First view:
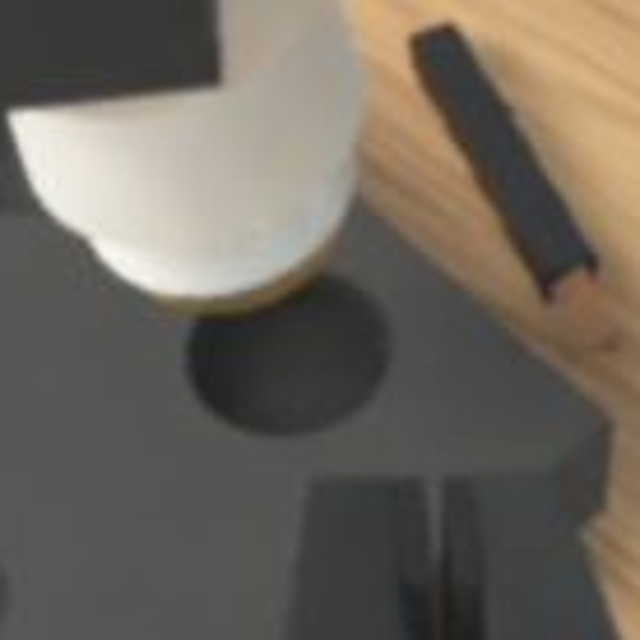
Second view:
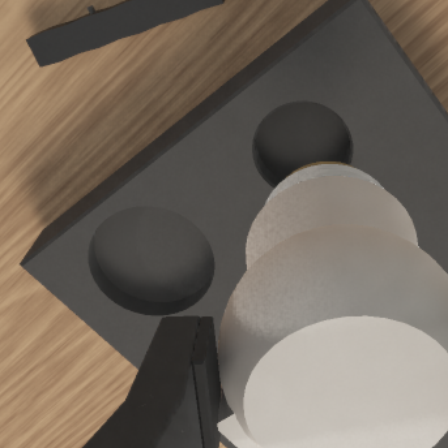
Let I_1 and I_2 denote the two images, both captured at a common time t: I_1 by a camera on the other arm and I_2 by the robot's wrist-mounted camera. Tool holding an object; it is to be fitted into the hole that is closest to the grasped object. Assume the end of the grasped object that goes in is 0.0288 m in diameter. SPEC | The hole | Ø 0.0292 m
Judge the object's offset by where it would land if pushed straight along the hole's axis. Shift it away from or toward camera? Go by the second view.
Toward
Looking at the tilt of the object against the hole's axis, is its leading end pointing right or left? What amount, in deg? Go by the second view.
1° left
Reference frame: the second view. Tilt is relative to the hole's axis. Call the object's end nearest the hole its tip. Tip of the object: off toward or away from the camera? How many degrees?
Toward, 4°
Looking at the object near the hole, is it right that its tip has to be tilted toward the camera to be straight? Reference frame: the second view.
No
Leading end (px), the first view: (232, 223)
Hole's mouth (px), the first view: (288, 347)
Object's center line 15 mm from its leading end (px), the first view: (206, 150)
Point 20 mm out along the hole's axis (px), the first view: (271, 266)
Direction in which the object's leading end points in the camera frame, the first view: [0.13, 0.52, 0.84]
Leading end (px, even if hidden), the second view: (325, 208)
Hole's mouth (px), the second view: (302, 150)
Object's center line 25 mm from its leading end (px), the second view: (332, 258)
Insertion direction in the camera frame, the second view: [-0.04, -0.48, 0.88]
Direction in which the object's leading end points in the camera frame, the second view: [-0.07, -0.53, 0.84]
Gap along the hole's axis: 37.1 mm
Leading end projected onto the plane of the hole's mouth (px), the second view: (321, 159)
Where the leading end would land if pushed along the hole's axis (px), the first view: (269, 381)
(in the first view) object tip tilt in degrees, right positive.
4
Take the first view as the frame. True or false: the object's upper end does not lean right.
true
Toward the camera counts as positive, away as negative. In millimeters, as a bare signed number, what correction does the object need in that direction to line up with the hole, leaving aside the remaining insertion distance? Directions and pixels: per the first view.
-5.2
